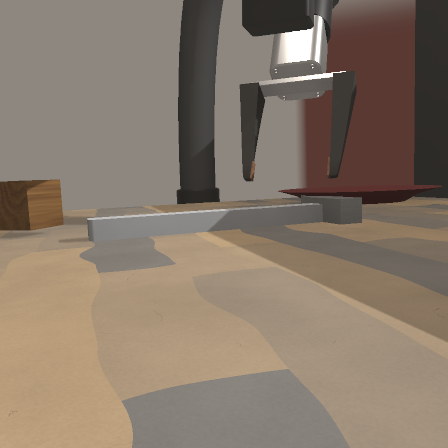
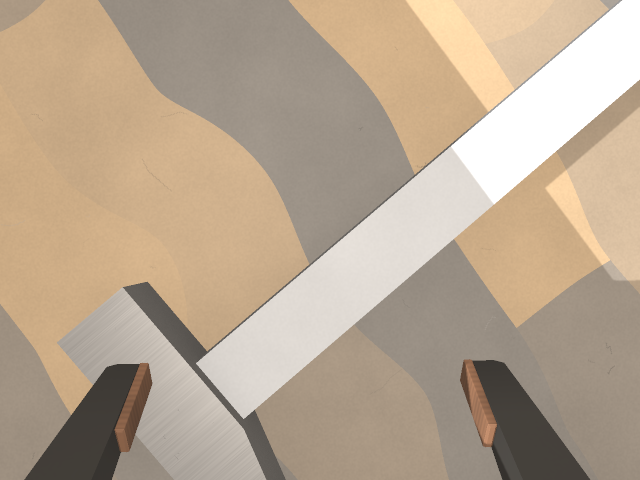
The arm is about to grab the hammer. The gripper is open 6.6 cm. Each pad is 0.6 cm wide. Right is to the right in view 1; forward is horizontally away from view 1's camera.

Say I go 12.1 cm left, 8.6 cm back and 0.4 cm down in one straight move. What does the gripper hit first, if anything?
Nothing
